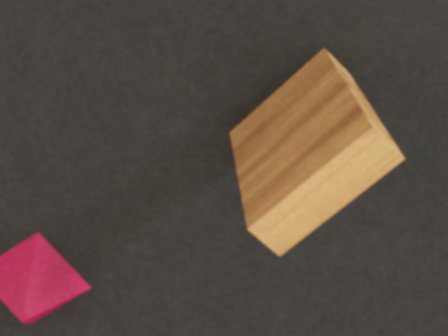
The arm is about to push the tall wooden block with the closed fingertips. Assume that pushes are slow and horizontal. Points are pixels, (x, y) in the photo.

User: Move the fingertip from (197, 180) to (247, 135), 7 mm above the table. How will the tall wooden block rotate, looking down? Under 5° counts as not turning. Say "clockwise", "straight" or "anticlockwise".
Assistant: straight
